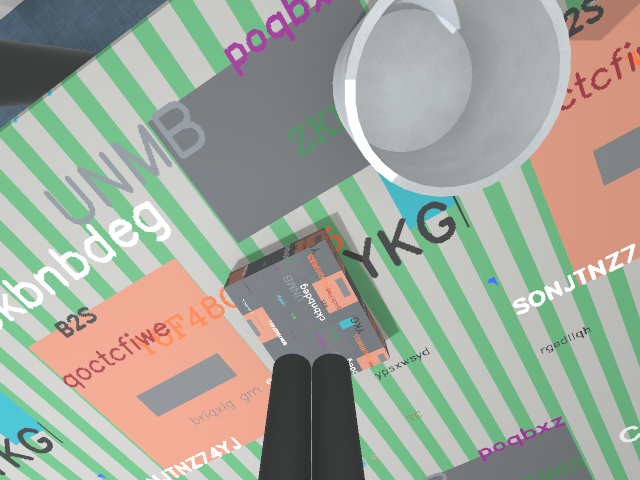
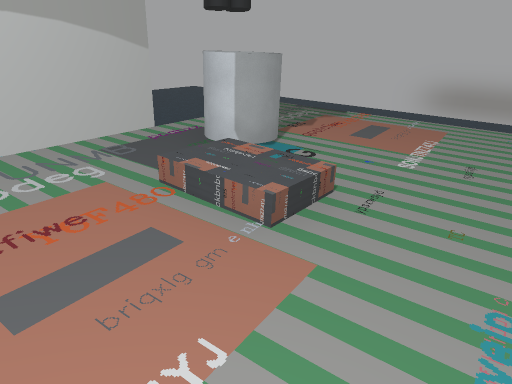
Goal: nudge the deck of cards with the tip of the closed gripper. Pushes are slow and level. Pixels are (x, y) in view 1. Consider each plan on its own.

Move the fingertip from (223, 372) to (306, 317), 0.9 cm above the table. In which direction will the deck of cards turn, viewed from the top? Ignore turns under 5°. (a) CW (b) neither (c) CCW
b

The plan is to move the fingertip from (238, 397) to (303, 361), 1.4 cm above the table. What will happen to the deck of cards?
It slides, and turns counterclockwise by about 20° (seen from above).

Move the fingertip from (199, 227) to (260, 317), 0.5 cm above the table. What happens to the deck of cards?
It slides, and turns counterclockwise by about 30° (seen from above).

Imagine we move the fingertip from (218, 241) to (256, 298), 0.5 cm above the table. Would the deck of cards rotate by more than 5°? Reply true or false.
true

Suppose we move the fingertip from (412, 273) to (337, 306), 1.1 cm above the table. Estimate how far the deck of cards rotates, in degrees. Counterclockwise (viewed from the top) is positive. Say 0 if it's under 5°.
0

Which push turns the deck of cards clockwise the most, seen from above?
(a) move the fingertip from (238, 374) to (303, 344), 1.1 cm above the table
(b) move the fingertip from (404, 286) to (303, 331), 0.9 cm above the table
(b)
